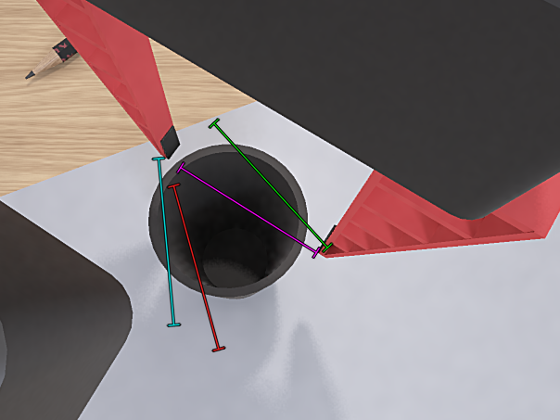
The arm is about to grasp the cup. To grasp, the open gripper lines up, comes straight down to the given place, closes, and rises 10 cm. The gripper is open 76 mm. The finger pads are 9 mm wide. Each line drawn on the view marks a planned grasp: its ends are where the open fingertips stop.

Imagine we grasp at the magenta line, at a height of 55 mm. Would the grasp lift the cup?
Yes.
